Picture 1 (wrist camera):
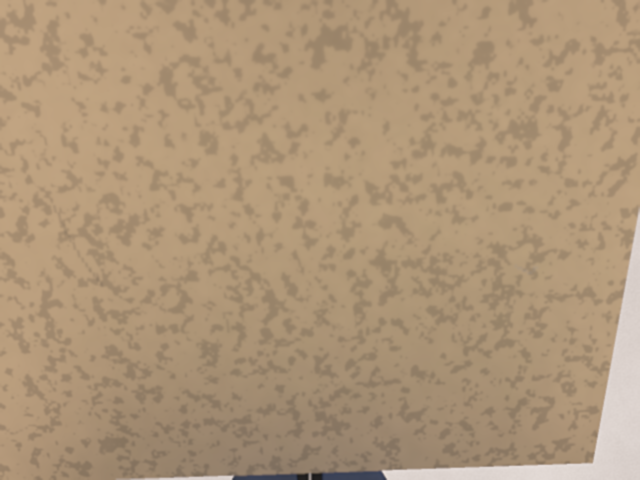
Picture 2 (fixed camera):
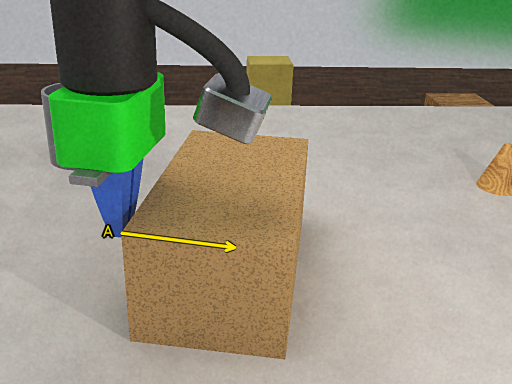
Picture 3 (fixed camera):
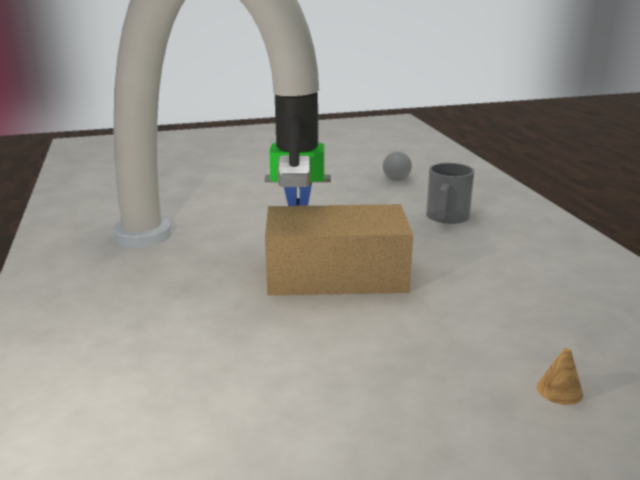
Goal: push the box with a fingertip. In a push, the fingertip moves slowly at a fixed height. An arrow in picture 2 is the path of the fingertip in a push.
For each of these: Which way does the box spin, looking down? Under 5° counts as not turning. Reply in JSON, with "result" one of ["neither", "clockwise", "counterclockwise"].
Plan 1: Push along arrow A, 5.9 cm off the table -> {"result": "counterclockwise"}
